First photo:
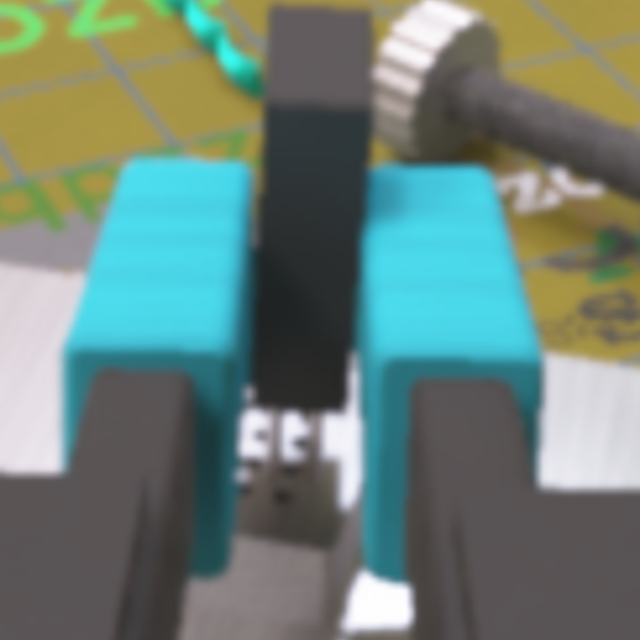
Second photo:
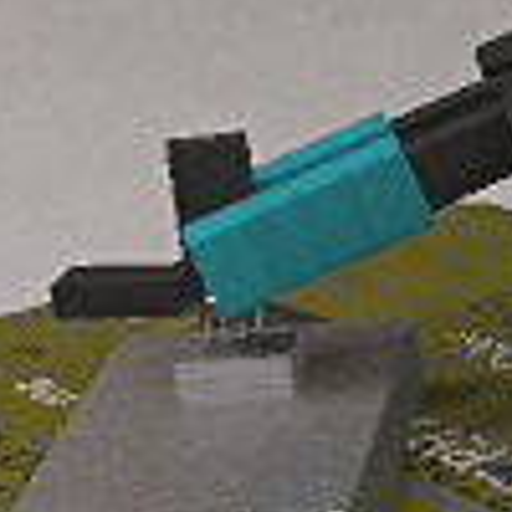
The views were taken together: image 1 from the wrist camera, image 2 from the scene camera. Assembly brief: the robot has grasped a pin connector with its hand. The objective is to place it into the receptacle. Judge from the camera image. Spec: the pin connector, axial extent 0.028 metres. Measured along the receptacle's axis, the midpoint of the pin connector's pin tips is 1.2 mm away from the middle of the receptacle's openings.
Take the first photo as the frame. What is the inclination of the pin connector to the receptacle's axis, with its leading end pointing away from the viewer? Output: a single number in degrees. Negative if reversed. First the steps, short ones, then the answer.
If it were straight, the pin connector would be seen about 49° from end-on
It's seen about 50° from end-on
Its rear end leans 50 - 49 = 1° away from the viewer, so its leading end points toward the viewer
So: -1
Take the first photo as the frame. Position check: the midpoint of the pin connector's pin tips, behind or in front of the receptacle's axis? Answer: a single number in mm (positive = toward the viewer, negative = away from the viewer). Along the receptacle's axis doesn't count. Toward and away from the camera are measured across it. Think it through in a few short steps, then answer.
The first photo: leading end at (294, 437), receptacle at (276, 452)
The second photo: leading end at (235, 336), receptacle at (237, 346)
Let g be the gap along the axis, d the offset away from the first photo's camera, and s the offset to the right in the first photo
s ≈ 1.1 mm
In the first photo it looks 0.9 mm out along the axis: 0.76 g + 0.65 d = 0.9
In the second photo it looks -0.1 mm across the axis (right is positive): -1.0 d - 0.02 s = -0.1
Solving: g = 1.1 mm, d = 0.1 mm
So: -0.1
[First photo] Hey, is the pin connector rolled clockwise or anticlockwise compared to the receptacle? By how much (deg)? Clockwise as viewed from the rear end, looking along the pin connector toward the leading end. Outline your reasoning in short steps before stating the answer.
Across its leading end, its midline runs from (267, 436) to (321, 439)
Matched to the receptacle, that would run from (268, 432) to (320, 442)
So it's rolled about 13° anticlockwise
So: anticlockwise, 13°
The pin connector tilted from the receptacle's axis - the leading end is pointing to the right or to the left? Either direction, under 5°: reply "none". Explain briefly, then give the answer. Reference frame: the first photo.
Leading end at (294, 437)
20 mm back along its center line: (312, 175)
If it were straight, that would be at (300, 175)
The difference has a component of 11.5 px to the right
At about 17.17 px/mm, that's 11.5 / 17.17 = 0.7 mm
Its rear end leans asin(0.7 / 20) = 2° that way, so its leading end points to the left
So: none
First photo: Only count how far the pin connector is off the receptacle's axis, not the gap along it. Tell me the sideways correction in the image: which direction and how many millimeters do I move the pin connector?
Left, 1.1 mm
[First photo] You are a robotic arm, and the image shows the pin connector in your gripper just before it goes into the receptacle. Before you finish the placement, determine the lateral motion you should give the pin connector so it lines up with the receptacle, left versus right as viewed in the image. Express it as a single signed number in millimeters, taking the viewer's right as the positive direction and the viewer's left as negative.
-1.1 mm
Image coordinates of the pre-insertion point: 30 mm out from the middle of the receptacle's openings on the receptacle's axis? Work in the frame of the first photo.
(284, 43)
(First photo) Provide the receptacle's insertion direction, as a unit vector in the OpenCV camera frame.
[-0.01, 0.82, 0.57]
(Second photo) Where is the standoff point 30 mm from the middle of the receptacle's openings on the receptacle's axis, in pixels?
(206, 139)
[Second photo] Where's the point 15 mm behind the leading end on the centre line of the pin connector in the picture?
(219, 233)
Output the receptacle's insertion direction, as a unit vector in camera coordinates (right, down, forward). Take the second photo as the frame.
[0.05, 0.92, 0.39]
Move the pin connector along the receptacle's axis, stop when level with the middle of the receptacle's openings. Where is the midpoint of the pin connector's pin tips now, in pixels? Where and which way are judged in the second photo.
(236, 344)
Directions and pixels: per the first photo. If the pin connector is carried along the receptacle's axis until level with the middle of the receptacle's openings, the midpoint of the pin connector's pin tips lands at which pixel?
(293, 452)
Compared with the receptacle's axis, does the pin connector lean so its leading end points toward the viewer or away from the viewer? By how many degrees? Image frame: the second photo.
toward, 2°
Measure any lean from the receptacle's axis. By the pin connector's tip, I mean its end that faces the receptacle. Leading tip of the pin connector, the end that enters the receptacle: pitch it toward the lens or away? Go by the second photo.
Away
